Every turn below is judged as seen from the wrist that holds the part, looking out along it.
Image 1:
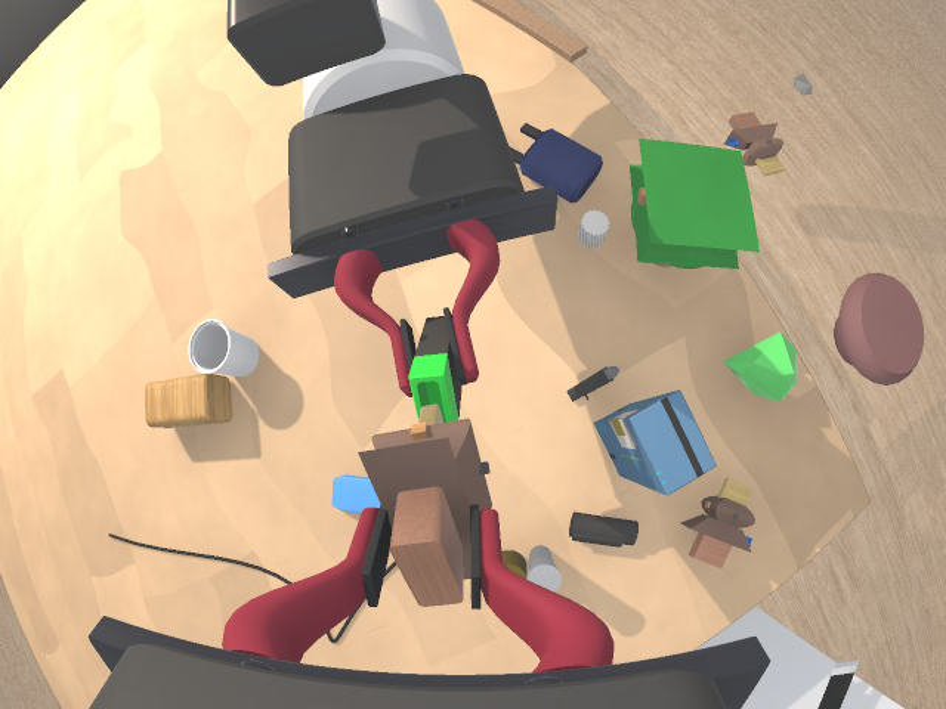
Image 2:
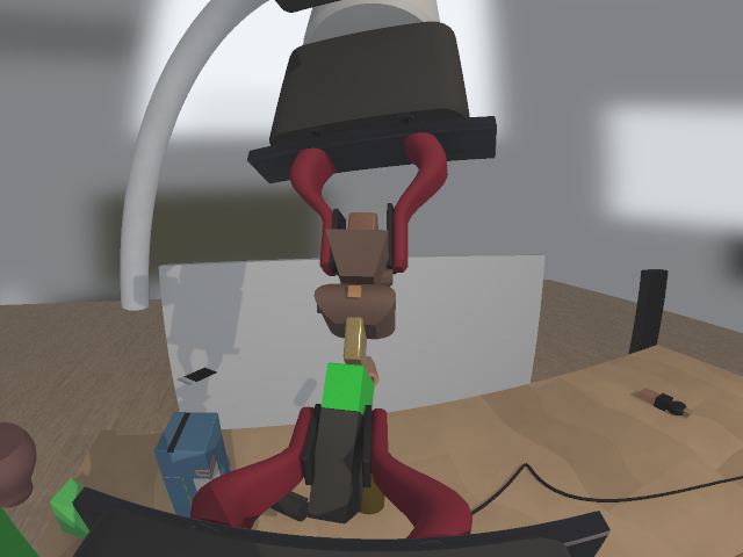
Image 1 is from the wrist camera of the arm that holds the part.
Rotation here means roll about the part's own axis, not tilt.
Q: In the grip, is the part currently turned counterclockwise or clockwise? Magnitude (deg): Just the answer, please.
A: counterclockwise, 11°
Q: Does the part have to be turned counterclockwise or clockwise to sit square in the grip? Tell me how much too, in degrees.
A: clockwise, 11°
